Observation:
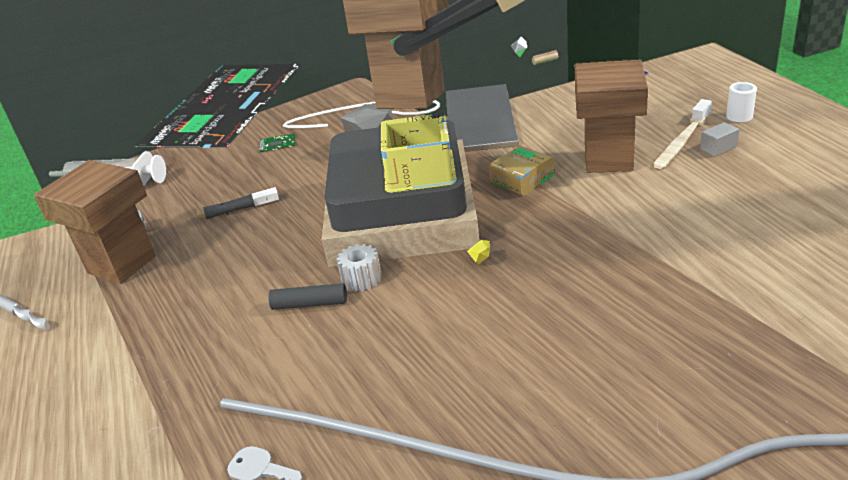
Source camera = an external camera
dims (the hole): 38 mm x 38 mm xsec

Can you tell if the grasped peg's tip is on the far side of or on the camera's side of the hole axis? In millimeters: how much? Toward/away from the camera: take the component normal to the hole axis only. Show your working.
Lower end at (411, 100), hole at (413, 131)
Gap along the axis ≈ 23.5 mm
Pushed straight in, it lands at (415, 130)
Its miss has a component of 1.5 px away from the camera
Scale that way ≈ 0.64 px/mm
Offset = 1.5 / 0.64 = 2.3 mm
=> Far side, 2.3 mm
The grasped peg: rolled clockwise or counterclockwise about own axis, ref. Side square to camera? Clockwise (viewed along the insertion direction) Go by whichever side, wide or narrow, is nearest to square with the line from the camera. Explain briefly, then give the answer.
Across its lower end, its midline runs from (387, 100) to (435, 99)
Square to the camera, that would run from (385, 103) to (436, 96)
So it's rolled about 24° clockwise
=> Clockwise
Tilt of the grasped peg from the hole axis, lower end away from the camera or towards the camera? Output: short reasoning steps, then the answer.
If it were straight, the grasped peg would be seen about 65° from end-on
It's seen about 73° from end-on
Its top leans 73 - 65 = 8° away from the camera, so its lower end points towards the camera
=> Towards
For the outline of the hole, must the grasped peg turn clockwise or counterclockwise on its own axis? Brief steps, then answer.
Across its lower end, its midline runs from (387, 100) to (435, 99)
Matched to the hole, that would run from (385, 103) to (436, 96)
So it's rolled about 22° clockwise
=> Counterclockwise
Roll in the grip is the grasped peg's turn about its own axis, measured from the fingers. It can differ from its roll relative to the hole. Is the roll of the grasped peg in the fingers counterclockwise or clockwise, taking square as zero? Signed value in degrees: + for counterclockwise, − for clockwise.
-22
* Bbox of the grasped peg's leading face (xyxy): [377, 91, 443, 108]
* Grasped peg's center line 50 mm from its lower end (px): (401, 28)
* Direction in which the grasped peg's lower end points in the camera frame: [0.13, 0.88, 0.45]
